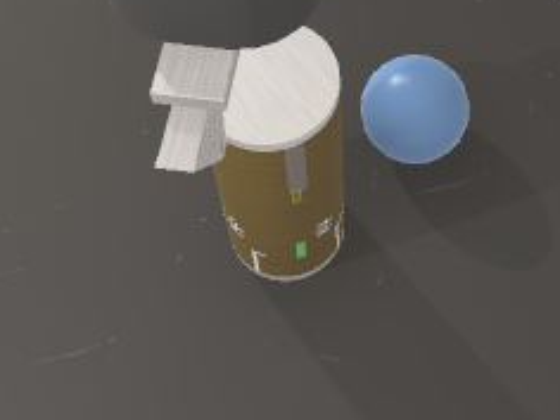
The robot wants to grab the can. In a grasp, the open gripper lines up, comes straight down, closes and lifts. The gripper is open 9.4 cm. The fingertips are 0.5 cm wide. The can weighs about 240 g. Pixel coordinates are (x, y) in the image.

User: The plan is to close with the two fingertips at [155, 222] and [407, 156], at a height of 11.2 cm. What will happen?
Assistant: The fingers miss it, and close on air.
